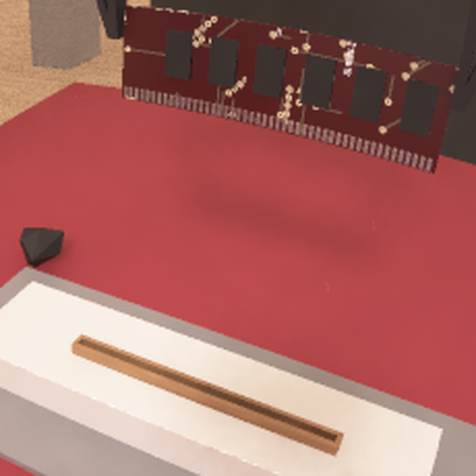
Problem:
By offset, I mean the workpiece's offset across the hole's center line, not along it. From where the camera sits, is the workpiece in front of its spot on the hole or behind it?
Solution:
behind
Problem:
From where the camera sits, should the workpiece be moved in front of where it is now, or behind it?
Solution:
in front
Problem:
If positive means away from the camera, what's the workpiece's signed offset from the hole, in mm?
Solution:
+19.9 mm
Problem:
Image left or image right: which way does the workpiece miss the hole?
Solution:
Image right
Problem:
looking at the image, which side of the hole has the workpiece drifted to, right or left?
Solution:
right
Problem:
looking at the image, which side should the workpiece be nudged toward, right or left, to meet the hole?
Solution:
left
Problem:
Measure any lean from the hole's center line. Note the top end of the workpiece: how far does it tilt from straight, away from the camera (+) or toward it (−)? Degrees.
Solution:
3.3°
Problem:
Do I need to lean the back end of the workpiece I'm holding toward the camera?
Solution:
Yes.
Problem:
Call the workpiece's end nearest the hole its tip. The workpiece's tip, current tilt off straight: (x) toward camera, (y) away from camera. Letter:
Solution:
x
